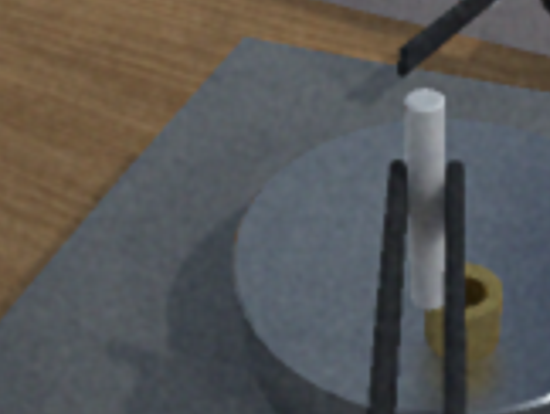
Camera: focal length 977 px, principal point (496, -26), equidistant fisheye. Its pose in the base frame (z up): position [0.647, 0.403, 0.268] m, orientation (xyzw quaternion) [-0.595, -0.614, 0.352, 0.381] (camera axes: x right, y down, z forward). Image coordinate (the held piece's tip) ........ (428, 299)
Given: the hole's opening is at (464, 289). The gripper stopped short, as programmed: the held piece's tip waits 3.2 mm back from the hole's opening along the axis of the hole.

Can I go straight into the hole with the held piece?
Not yet. Shift the held piece 6.4 mm to the right and 5.8 mm away from the viewer. Then slide it straight in.

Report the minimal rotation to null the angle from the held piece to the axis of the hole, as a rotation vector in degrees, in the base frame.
[-1, 2, 0]

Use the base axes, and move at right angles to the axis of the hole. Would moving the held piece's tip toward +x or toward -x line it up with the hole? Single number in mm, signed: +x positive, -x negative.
-5.9

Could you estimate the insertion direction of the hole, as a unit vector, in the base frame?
[0.00, 0.00, -1.00]

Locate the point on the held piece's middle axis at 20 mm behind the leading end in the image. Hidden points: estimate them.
(427, 216)

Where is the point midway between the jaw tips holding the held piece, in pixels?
(426, 183)

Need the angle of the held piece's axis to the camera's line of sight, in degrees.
45°

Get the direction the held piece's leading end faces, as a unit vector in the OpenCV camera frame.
[-0.02, 0.90, 0.44]

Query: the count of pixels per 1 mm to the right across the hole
5.3

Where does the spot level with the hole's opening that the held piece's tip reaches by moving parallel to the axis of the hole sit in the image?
(428, 311)
